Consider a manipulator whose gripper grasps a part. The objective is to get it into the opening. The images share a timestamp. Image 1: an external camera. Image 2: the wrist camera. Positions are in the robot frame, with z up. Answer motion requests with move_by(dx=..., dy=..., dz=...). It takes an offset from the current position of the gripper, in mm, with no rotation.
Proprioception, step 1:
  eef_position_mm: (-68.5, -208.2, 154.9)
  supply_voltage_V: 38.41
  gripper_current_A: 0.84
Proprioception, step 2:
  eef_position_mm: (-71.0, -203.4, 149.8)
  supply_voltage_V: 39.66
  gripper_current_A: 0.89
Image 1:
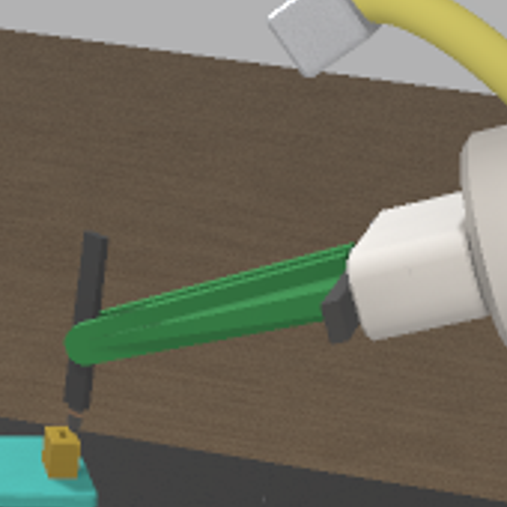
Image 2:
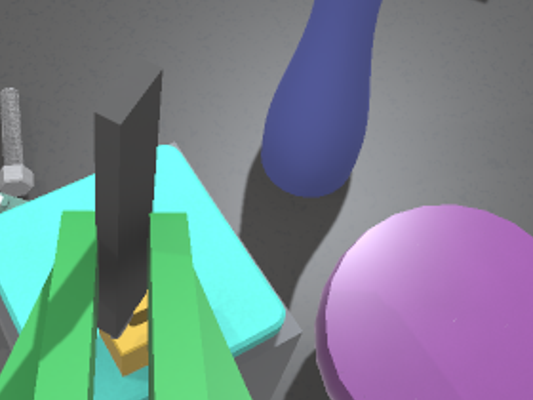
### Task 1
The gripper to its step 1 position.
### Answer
move_by(dx=2.5, dy=-4.8, dz=5.1)
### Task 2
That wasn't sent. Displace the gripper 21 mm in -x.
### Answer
move_by(dx=-21.0, dy=0.0, dz=0.0)
